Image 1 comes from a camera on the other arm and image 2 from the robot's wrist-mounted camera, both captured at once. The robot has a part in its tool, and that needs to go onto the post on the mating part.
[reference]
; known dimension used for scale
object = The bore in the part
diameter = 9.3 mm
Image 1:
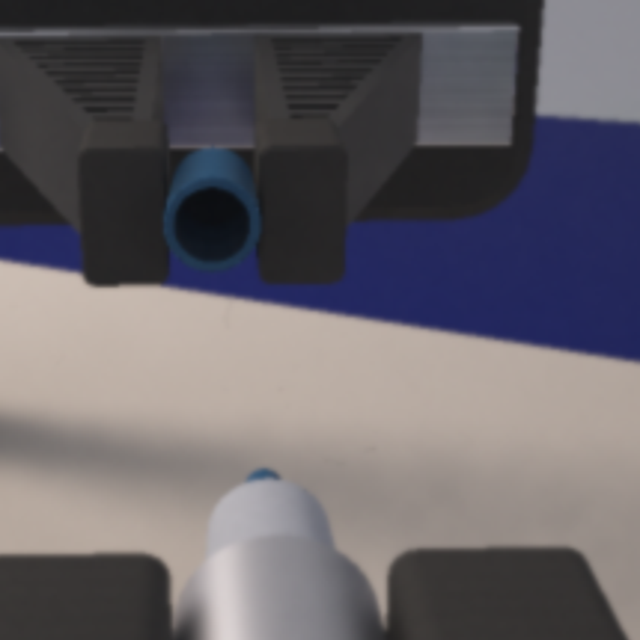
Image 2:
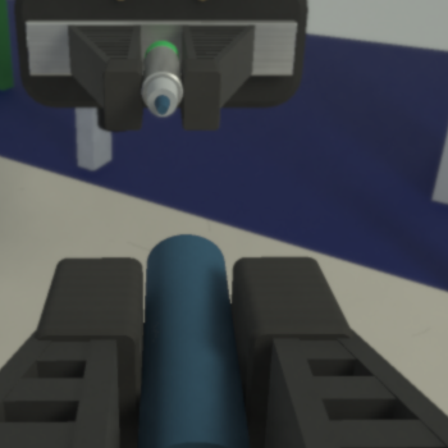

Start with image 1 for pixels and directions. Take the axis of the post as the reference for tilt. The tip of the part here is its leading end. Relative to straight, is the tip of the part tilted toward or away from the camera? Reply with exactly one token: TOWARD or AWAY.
TOWARD
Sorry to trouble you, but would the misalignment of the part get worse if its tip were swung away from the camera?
No
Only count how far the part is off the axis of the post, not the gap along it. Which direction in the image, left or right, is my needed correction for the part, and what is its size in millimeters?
Right, 3.3 mm
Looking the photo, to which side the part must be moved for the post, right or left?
Right
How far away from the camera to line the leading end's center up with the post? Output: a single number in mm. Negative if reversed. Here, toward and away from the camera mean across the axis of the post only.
-1.5
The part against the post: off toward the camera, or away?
away
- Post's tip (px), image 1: [264, 485]
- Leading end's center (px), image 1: [211, 225]
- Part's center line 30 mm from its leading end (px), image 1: [213, 188]
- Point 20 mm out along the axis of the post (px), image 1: [253, 370]
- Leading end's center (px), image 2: [185, 263]
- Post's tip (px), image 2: [162, 110]
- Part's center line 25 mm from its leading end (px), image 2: [192, 419]
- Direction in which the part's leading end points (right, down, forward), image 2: [0.01, -0.47, 0.88]
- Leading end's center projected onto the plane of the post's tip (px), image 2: [174, 116]
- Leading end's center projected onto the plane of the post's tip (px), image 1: [218, 506]
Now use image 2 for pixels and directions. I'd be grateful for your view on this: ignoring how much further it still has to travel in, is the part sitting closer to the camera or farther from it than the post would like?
farther
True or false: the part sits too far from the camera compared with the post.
True
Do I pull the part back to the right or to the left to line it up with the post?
left
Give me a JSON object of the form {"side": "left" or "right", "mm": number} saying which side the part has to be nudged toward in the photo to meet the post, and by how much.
{"side": "left", "mm": 3.1}
